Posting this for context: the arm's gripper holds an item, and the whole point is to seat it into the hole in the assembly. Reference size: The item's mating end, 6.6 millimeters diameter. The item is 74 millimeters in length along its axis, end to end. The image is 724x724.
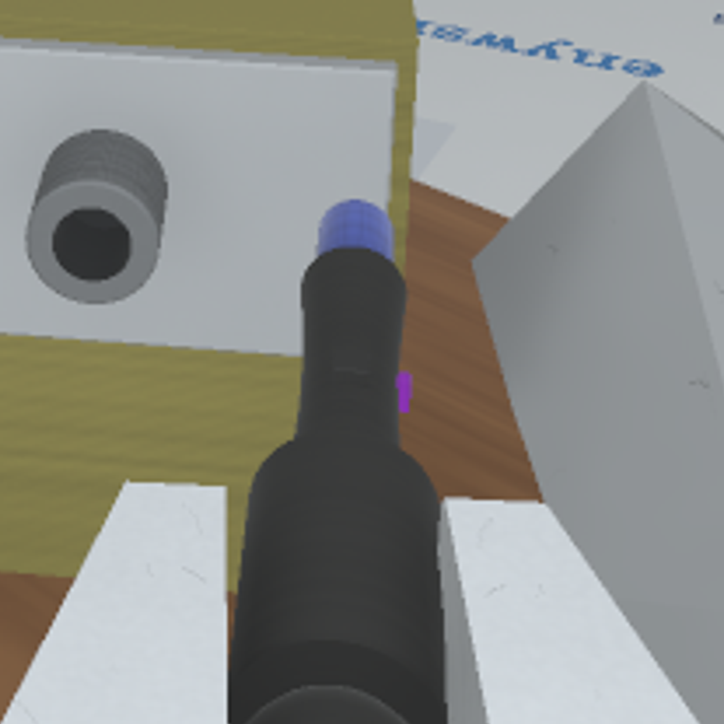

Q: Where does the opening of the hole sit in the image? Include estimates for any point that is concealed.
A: (91, 244)
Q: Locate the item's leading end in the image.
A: (356, 228)
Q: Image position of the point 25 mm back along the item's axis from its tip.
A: (349, 389)
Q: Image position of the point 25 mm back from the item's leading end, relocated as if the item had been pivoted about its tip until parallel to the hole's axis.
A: (365, 377)
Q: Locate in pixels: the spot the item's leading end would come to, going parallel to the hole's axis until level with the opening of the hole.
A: (354, 198)
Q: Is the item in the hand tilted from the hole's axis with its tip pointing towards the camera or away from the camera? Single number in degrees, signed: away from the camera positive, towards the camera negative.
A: -3
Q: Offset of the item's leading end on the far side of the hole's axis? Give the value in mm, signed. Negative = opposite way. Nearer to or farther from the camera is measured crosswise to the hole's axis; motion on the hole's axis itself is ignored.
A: -8
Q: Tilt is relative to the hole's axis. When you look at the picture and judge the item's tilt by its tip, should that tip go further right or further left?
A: The tip should go further left.
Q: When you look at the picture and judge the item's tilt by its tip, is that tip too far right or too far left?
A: The tip is too far right.
